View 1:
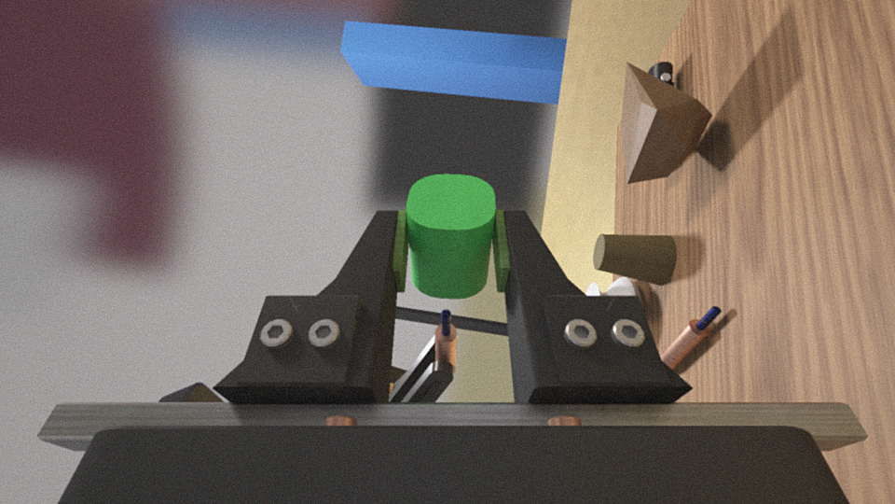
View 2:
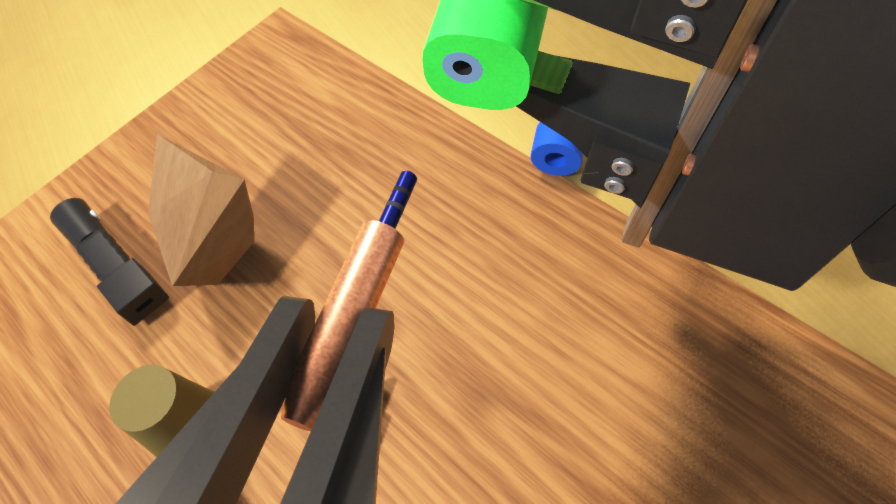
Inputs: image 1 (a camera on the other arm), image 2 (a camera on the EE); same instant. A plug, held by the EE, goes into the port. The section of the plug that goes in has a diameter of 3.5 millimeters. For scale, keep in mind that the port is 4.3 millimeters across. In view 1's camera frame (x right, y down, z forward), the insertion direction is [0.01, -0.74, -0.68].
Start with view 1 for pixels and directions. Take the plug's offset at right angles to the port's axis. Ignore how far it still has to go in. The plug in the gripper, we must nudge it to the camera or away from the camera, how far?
To the camera, 3.8 mm.
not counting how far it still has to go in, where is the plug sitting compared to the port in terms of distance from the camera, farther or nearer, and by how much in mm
farther, 3.8 mm
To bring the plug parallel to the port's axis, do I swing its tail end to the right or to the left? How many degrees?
Left, 0.2°
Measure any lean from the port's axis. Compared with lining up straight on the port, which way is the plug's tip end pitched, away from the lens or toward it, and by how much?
Toward the lens, 5.9°
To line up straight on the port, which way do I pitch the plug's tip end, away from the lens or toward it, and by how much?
Away from the lens, 5.9°
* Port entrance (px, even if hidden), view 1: (445, 260)
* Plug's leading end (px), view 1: (446, 312)
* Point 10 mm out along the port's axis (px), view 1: (445, 284)
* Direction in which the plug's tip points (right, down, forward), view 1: [0.00, -0.66, -0.75]
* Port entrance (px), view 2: (462, 67)
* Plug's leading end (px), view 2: (410, 174)
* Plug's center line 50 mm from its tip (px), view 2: (300, 416)
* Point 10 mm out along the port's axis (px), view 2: (451, 103)
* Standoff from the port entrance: 28.8 mm
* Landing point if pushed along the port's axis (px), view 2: (444, 65)
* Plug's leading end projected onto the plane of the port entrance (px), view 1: (446, 252)
